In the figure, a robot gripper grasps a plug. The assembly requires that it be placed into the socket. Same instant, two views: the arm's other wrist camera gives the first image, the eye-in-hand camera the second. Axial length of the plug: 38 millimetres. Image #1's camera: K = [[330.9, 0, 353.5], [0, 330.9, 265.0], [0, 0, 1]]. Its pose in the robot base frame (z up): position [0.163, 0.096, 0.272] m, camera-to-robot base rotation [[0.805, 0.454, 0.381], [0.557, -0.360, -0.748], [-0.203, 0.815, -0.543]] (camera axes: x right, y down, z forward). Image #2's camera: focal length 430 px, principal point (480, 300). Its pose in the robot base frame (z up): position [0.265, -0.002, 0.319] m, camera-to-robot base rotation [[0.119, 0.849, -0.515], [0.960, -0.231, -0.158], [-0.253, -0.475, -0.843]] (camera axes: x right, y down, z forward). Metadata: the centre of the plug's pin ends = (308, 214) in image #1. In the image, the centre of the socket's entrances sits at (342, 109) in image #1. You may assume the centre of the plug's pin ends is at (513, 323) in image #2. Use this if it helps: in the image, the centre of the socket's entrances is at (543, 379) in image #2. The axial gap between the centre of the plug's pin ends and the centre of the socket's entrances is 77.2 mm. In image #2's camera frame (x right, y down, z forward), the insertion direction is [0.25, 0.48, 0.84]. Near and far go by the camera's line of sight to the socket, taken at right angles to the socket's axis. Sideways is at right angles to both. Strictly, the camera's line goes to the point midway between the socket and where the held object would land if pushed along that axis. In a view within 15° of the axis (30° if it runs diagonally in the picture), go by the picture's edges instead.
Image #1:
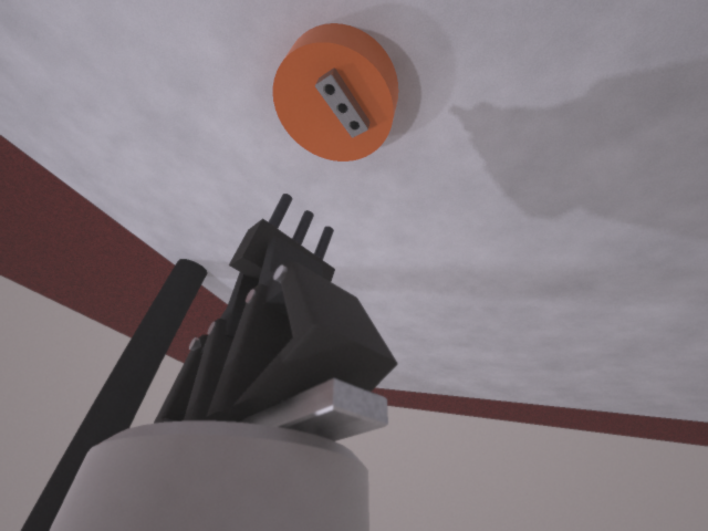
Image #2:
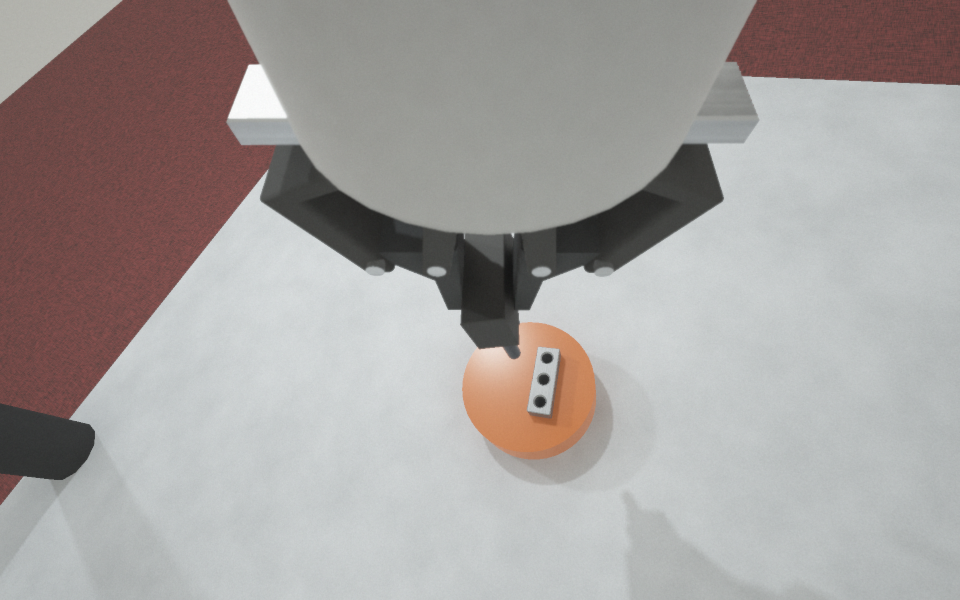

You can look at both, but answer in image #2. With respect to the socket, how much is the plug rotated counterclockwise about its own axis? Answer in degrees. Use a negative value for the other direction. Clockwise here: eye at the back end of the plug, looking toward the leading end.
12
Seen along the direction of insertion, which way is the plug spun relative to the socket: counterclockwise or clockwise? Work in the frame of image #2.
It's spun counterclockwise.
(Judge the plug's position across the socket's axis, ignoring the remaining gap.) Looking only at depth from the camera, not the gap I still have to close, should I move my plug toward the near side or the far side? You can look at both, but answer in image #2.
Toward the far side.
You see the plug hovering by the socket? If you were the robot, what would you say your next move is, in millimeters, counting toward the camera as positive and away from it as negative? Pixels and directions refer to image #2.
-3 mm
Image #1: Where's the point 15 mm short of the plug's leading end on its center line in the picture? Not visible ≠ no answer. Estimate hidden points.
(297, 240)
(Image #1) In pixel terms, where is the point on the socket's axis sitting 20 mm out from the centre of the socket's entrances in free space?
(334, 130)
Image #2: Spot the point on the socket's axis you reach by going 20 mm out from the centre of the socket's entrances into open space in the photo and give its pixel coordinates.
(538, 365)
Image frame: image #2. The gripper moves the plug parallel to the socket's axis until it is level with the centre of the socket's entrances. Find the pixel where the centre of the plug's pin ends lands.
(541, 386)
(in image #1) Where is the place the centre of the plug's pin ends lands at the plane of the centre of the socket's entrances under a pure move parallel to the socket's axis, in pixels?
(346, 115)
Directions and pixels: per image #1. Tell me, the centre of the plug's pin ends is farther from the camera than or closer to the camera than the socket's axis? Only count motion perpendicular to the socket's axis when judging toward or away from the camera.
Farther
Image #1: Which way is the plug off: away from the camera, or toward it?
away
